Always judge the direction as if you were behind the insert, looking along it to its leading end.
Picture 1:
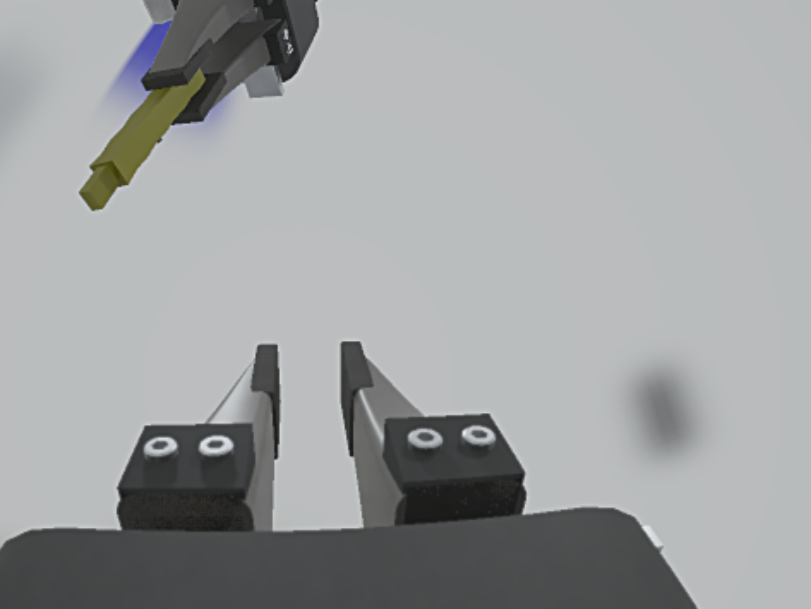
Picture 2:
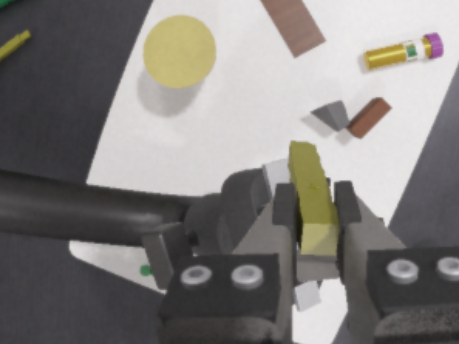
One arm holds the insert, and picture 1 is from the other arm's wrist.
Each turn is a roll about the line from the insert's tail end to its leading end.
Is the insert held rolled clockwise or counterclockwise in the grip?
clockwise
